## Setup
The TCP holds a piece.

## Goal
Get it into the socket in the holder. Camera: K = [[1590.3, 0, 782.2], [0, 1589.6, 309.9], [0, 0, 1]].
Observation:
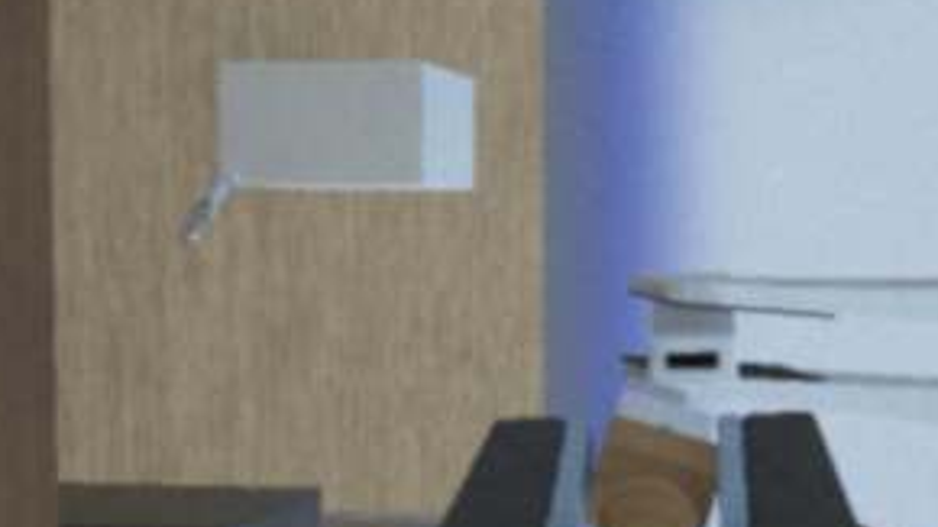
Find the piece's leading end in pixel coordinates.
x=664, y=389
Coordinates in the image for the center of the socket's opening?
x=692, y=360
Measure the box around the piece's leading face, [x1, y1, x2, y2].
[640, 377, 688, 400]
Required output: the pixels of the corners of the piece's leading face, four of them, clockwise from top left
x=643, y=377, x=688, y=391, x=685, y=400, x=640, y=387
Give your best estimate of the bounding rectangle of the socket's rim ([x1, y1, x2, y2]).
[666, 352, 719, 369]
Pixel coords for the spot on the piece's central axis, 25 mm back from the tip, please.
x=658, y=444
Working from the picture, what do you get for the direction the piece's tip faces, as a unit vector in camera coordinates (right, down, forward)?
[-0.05, -0.17, 0.98]
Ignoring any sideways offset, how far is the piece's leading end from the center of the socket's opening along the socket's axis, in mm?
Unclear when looking along the axis: about 0 to 9 mm. A look from the side would help.
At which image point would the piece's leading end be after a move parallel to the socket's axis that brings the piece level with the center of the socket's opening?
x=665, y=384
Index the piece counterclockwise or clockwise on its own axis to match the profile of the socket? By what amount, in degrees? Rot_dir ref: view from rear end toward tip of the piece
18 degrees counterclockwise
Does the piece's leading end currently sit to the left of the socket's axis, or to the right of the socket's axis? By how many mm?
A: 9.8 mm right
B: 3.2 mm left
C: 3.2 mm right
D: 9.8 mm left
B
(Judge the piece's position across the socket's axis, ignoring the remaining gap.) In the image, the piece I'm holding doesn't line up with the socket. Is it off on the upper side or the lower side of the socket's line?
lower
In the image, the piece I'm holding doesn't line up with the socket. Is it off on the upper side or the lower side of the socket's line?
lower
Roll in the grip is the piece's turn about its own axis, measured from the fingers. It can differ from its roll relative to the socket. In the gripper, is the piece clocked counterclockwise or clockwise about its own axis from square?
clockwise
